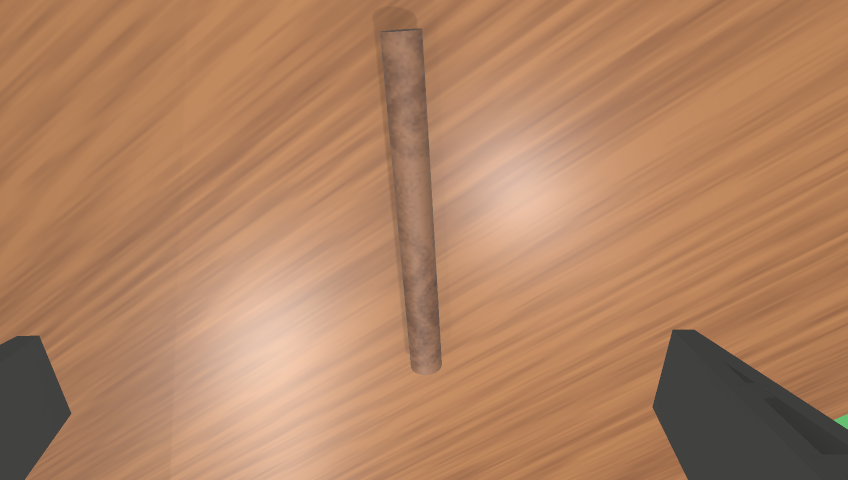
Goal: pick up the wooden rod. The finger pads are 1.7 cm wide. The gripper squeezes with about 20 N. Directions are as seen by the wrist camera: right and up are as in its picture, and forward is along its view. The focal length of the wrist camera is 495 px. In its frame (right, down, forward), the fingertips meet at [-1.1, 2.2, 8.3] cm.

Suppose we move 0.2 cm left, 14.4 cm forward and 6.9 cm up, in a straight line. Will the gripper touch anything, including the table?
No.

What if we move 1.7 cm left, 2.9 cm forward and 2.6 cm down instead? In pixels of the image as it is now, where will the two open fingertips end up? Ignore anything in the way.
[75, 456] and [526, 451]
